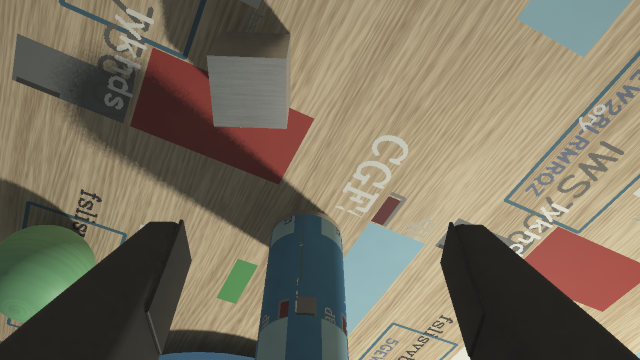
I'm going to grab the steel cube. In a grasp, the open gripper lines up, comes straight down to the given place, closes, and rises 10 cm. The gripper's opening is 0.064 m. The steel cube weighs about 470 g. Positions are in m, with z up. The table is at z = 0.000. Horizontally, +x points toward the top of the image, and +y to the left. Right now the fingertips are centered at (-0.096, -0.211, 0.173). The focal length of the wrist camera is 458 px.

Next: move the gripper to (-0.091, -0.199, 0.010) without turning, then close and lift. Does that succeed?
No.

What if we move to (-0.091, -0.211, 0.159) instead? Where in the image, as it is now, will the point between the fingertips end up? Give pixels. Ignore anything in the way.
(316, 193)

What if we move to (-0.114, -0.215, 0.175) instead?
(330, 297)
